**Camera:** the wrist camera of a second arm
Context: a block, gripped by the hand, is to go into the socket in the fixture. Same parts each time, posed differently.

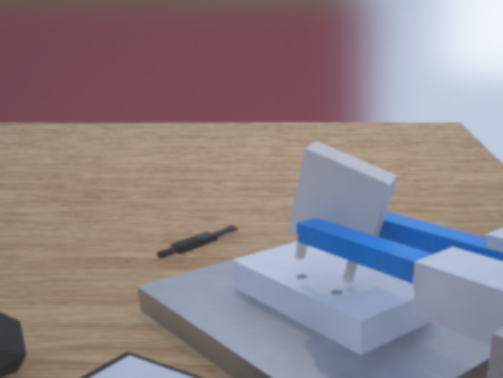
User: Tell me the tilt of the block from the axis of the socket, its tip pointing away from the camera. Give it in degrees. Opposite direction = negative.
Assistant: 16
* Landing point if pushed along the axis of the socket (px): [323, 282]

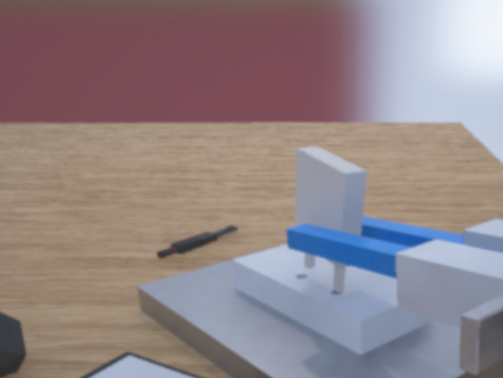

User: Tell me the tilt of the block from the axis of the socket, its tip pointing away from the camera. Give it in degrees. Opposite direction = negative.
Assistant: 5
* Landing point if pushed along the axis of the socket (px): [323, 286]

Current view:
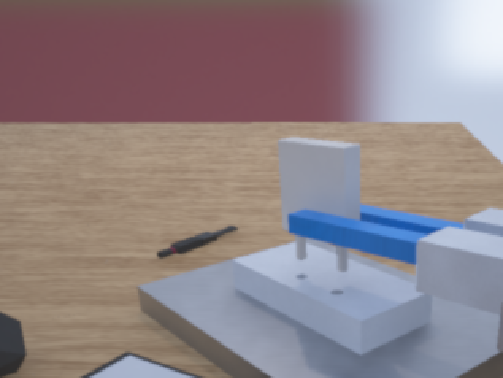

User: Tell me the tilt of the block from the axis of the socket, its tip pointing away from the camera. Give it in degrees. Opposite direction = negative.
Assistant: -1
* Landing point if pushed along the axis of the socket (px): [321, 282]

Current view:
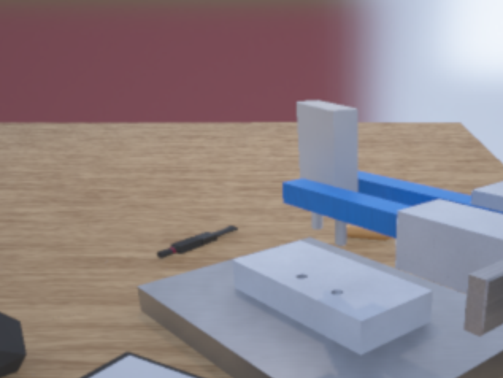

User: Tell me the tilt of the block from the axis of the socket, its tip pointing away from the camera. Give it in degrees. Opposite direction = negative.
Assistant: 0
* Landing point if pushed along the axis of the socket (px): [329, 287]

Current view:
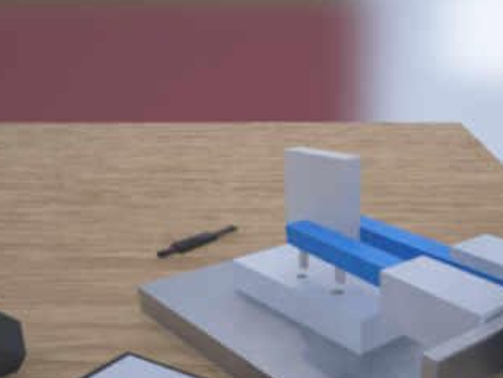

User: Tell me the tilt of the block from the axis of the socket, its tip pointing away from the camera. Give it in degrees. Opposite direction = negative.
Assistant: -2
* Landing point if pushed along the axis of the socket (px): [321, 285]

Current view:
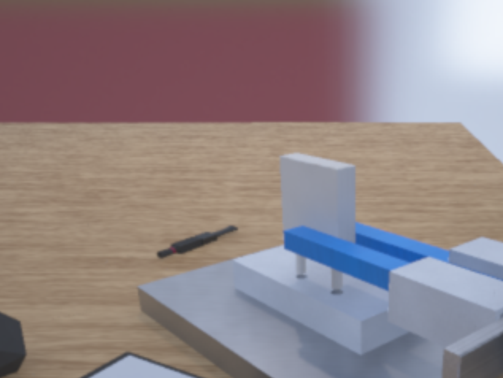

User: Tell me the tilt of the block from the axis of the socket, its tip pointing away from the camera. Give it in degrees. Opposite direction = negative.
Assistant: 0
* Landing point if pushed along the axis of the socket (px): [318, 284]
